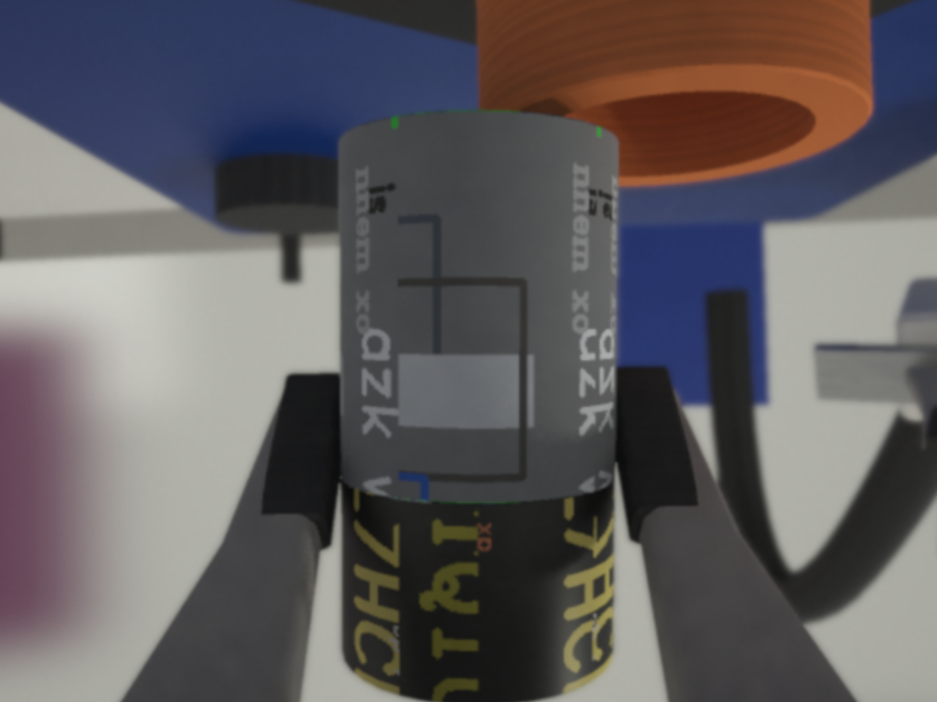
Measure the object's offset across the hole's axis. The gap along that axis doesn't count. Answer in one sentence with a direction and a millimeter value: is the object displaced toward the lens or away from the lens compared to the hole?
It is displaced 10.7 mm toward the lens.
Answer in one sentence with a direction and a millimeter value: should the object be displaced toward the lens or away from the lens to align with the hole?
It should be displaced 10.7 mm away from the lens.
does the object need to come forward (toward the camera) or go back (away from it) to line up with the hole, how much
back, 10.7 mm
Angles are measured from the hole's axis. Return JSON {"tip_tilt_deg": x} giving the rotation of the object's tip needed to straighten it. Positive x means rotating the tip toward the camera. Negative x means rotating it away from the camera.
{"tip_tilt_deg": -4}
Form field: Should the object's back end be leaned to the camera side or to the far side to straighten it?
The back end should be leaned 4° to the camera side.
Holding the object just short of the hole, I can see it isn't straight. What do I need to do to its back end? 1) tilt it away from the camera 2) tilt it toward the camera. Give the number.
2
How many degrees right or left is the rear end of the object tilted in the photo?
2° left.
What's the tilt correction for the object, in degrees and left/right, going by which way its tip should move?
2° left
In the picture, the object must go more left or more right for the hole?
More right
